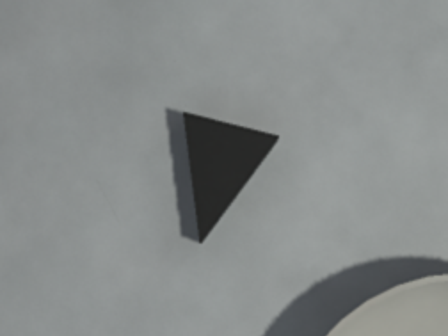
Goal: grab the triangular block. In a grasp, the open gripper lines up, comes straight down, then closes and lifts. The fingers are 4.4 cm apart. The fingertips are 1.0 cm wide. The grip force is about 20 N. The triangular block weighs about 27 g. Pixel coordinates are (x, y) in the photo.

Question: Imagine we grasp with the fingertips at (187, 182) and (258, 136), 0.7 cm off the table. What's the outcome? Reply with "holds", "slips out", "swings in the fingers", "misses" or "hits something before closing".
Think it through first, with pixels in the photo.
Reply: Way in: a finger hits the triangular block at (265, 141).
Answer: hits something before closing
